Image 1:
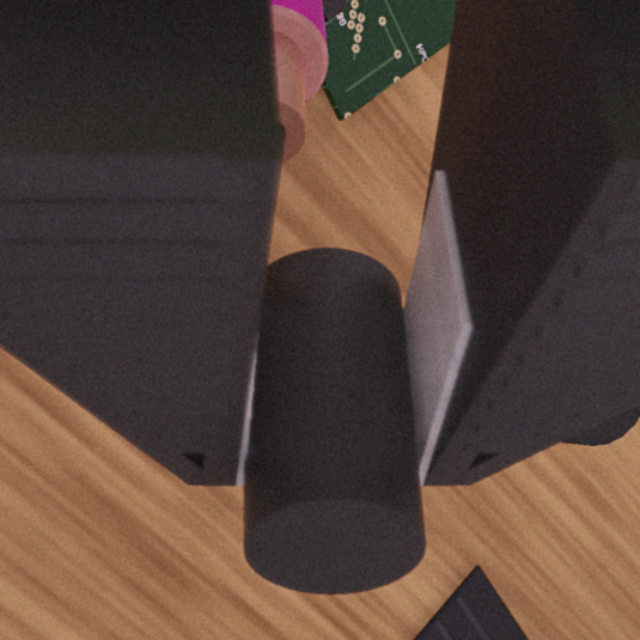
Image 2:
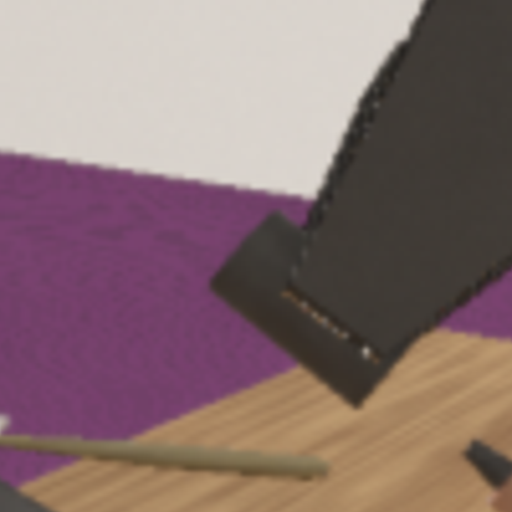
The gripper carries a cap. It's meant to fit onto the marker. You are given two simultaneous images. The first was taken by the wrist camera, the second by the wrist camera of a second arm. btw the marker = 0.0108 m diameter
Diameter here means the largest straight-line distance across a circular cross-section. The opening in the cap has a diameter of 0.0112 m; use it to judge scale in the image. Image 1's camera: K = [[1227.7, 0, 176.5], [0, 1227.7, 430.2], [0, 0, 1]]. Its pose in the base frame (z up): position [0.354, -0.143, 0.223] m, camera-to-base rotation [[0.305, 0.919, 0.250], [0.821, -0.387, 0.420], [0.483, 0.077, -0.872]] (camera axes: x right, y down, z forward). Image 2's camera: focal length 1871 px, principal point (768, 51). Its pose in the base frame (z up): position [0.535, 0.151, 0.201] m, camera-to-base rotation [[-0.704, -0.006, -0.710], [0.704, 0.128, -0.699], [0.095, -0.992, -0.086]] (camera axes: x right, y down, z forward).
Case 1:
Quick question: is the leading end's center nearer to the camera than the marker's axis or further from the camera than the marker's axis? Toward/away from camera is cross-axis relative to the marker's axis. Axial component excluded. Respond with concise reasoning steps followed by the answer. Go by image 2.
Image 2: leading end at (391, 371), marker at (468, 446)
Image 1: leading end at (322, 301), marker at (264, 183)
Let g be the gap along the axis, d the offset away from image 2's camera, and s the offset downward in image 2
s ≈ -1.5 mm
In image 2 it looks 15.9 mm out along the axis: 1.0 g + 0.1 d = 15.9
In image 1 it looks 5.0 mm across the axis (right is positive): -0.91 d - 0.41 s = 5.0
Solving: g = 16.4 mm, d = -4.8 mm
So: nearer

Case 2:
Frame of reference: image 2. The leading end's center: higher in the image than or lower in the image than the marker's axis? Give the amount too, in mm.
1.5 mm higher

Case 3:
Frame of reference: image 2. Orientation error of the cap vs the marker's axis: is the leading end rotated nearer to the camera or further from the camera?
nearer
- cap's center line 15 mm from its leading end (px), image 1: (328, 423)
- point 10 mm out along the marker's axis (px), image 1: (268, 252)
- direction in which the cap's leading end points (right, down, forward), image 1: [0.04, -0.80, 0.60]
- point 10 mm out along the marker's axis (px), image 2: (417, 405)
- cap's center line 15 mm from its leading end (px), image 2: (312, 306)
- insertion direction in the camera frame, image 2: [0.76, 0.64, 0.08]
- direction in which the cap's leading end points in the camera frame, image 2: [0.76, 0.64, 0.04]
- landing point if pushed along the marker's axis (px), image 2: (477, 440)
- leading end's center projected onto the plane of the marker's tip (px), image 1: (311, 184)
